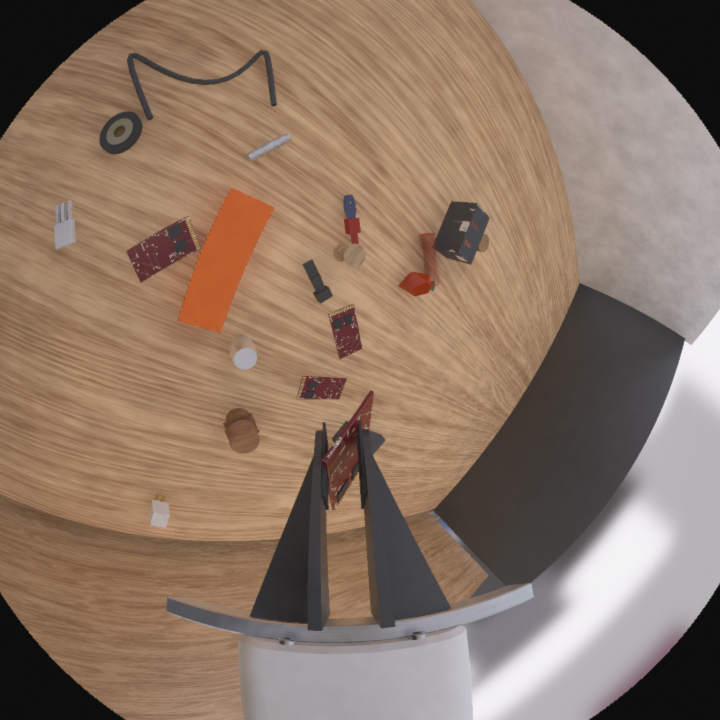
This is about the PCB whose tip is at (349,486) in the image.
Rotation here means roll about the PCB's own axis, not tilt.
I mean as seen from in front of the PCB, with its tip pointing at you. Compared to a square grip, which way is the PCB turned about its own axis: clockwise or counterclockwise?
Counterclockwise
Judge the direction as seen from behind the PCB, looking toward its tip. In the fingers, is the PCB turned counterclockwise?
No
